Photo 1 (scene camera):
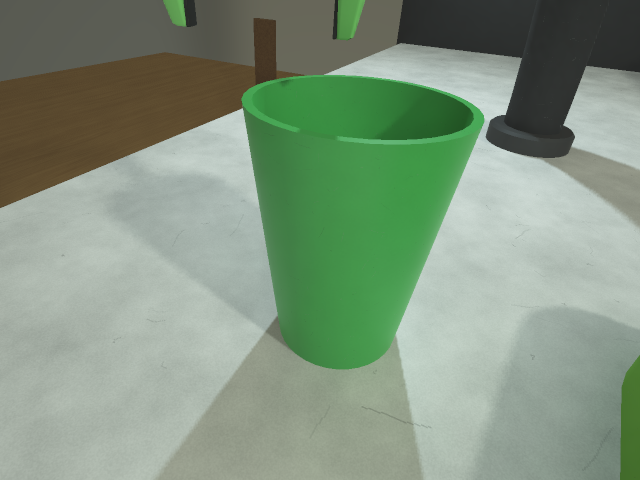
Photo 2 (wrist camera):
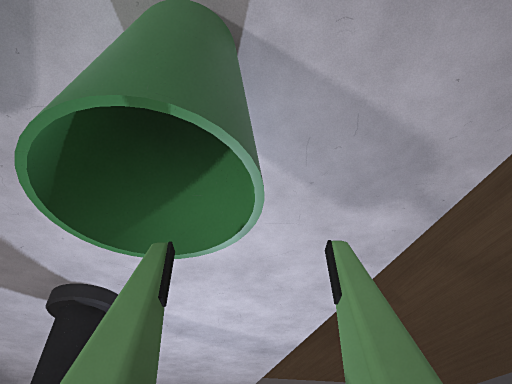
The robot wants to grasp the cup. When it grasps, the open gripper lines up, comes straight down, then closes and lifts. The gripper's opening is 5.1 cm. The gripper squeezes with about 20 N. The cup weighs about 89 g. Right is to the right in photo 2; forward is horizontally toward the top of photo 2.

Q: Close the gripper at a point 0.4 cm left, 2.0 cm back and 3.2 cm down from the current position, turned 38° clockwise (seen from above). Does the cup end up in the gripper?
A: Yes.
